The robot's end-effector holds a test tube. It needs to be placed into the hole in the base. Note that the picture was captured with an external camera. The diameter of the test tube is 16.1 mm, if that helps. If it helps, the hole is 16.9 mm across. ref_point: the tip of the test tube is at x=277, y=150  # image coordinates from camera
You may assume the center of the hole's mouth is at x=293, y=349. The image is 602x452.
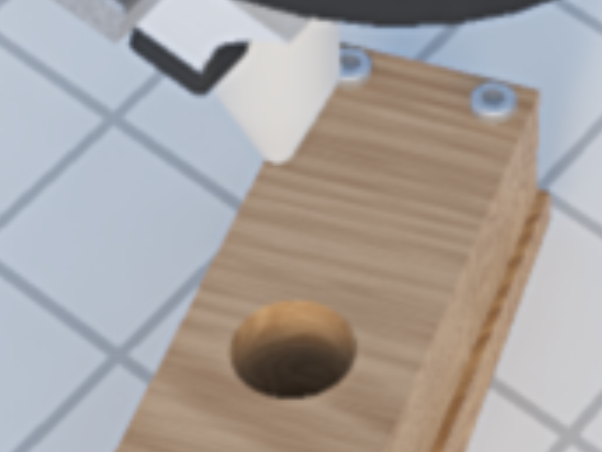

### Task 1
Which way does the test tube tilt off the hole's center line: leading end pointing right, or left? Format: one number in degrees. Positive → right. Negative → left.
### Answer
0
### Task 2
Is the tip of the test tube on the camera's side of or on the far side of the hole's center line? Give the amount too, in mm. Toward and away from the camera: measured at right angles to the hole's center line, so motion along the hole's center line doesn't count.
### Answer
far side, 0.5 mm
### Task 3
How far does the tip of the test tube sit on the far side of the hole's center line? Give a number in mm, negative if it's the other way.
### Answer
0.5
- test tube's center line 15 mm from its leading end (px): x=274, y=66
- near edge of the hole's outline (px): x=295, y=399
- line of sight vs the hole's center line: 39°
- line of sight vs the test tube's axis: 43°
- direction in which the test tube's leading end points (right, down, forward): [-0.06, 0.75, 0.66]
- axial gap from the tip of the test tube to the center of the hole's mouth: 38.4 mm
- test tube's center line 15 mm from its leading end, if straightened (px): x=274, y=66
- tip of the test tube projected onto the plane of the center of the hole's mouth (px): x=285, y=347
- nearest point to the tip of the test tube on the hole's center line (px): x=286, y=152
